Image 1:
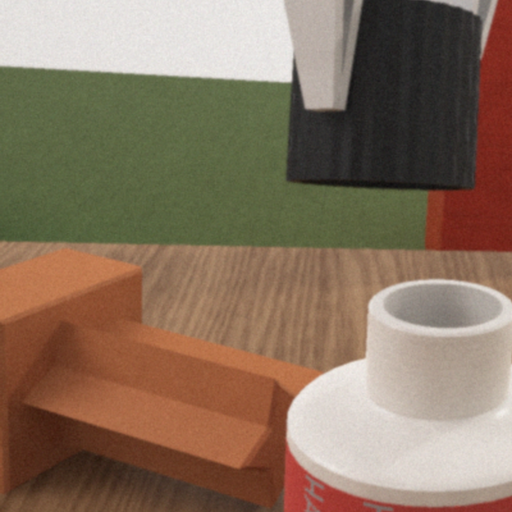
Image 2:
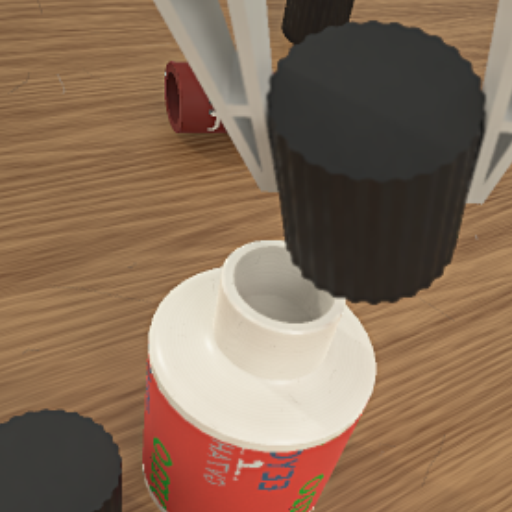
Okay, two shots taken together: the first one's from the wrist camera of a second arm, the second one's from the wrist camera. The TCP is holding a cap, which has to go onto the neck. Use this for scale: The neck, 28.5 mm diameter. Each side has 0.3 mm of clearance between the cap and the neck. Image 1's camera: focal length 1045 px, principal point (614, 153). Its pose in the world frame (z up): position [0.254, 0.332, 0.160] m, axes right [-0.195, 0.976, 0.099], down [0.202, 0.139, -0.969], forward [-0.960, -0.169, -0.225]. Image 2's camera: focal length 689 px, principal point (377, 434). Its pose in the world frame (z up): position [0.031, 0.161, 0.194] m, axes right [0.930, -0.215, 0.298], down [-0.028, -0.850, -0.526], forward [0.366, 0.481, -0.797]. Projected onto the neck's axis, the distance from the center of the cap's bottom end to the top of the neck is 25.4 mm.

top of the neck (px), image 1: (443, 304)
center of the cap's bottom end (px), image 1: (382, 185)
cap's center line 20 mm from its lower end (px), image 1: (387, 76)
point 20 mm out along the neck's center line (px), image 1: (449, 206)
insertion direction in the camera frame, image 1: [-0.10, 0.97, 0.22]
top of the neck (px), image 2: (285, 283)
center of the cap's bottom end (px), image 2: (370, 231)
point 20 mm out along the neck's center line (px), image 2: (304, 214)
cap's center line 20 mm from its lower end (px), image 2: (374, 153)
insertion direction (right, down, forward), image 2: [-0.30, 0.53, 0.80]
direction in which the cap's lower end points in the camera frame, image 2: [-0.04, 0.39, 0.92]
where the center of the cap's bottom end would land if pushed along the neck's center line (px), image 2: (337, 317)
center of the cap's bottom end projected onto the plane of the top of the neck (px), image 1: (375, 315)

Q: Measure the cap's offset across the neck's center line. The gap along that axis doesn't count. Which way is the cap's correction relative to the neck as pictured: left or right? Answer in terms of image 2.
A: Left

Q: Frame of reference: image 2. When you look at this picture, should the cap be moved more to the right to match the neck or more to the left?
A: left

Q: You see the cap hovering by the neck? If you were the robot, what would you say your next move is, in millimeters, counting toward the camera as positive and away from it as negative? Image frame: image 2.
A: -4.7 mm

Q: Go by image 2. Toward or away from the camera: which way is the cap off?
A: Toward the camera

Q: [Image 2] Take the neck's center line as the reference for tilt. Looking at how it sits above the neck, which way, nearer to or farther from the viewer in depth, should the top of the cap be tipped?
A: Away from the viewer

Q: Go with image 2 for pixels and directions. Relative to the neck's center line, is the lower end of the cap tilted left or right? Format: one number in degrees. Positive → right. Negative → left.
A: 13

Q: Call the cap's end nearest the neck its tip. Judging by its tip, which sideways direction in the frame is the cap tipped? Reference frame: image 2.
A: Right
